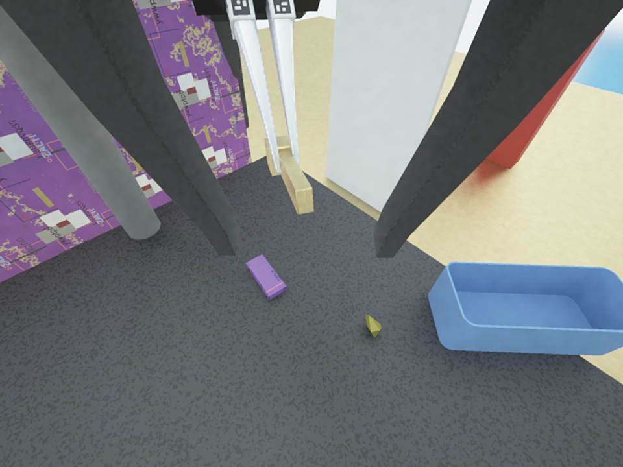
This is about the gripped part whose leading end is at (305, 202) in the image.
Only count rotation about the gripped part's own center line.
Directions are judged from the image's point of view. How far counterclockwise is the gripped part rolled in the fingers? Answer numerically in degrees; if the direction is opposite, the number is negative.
1

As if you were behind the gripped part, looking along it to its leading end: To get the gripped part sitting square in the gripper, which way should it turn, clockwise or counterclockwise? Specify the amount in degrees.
1 degree counterclockwise
